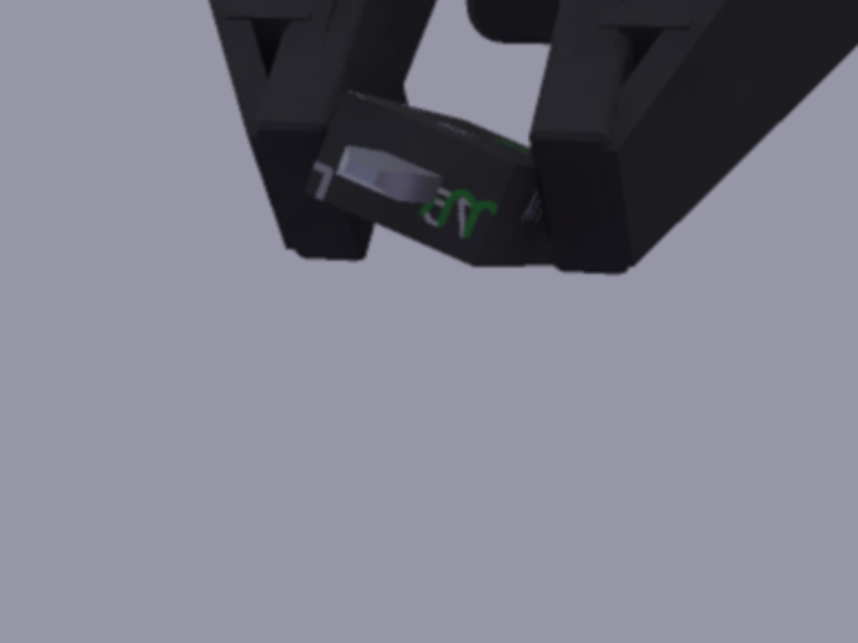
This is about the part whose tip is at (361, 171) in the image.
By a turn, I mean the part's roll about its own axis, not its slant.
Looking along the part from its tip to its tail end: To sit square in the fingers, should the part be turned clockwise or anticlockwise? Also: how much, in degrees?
anticlockwise, 20.3 deg
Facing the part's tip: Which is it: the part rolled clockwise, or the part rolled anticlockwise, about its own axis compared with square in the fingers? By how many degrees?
clockwise, 20.3 deg
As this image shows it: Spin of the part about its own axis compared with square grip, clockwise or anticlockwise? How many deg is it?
clockwise, 20.3 deg
